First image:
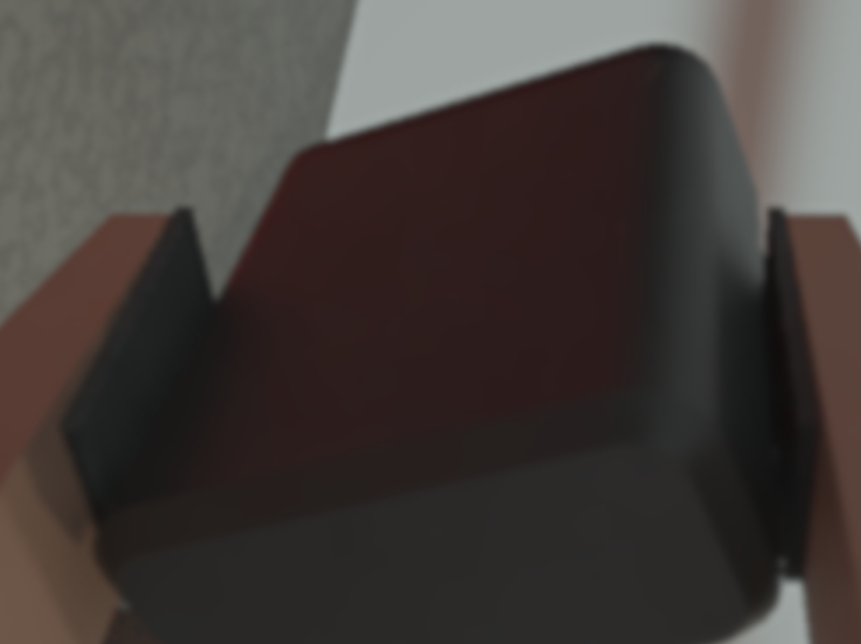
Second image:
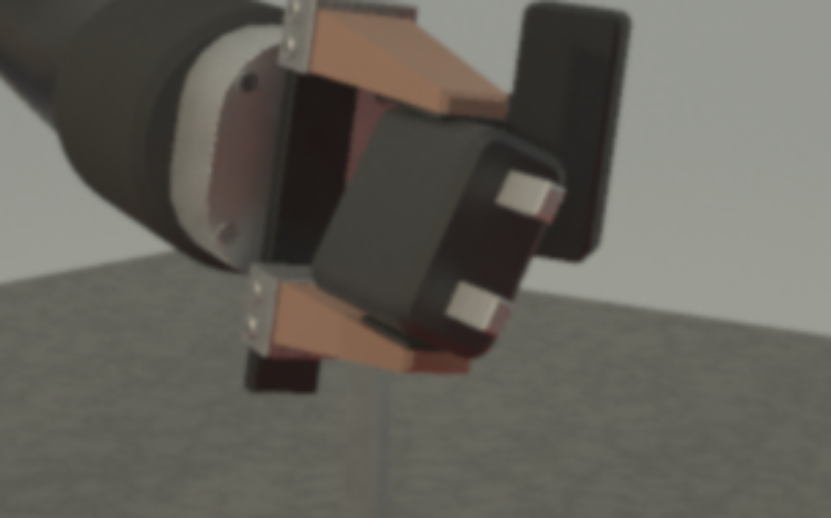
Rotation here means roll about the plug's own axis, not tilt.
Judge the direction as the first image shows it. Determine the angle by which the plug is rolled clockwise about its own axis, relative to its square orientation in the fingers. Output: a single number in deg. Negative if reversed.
-19.4
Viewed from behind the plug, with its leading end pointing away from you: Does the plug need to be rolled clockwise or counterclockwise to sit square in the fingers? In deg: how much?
19.4° clockwise
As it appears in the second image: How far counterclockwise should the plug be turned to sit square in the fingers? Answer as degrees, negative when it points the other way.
19.4
